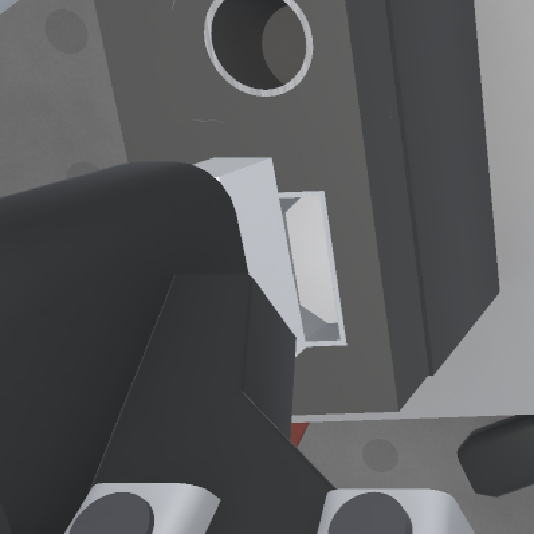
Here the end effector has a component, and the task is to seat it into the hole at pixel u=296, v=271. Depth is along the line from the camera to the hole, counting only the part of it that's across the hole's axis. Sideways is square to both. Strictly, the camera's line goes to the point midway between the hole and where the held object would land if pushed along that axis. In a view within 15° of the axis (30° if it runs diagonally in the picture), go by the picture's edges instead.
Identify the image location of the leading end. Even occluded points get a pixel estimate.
(246, 255)

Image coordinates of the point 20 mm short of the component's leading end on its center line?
(119, 328)

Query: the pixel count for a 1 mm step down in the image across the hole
7.2

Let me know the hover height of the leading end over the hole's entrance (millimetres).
28

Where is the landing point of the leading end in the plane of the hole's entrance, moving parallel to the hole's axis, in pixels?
(347, 219)

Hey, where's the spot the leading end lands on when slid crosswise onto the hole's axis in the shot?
(180, 324)

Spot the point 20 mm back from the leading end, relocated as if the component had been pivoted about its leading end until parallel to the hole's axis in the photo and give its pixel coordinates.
(121, 301)

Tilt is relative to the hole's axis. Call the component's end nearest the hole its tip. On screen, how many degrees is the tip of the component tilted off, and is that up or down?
5°, up

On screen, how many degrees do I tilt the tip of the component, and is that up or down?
5°, down

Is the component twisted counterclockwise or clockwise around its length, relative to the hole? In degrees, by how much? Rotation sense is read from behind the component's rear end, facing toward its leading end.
2° clockwise

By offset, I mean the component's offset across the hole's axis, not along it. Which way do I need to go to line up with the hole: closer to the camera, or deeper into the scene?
Deeper into the scene.

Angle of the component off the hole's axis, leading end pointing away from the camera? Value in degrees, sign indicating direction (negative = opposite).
-4

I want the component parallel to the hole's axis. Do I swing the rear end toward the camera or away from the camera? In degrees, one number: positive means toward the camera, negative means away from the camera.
4

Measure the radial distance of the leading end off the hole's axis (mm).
11
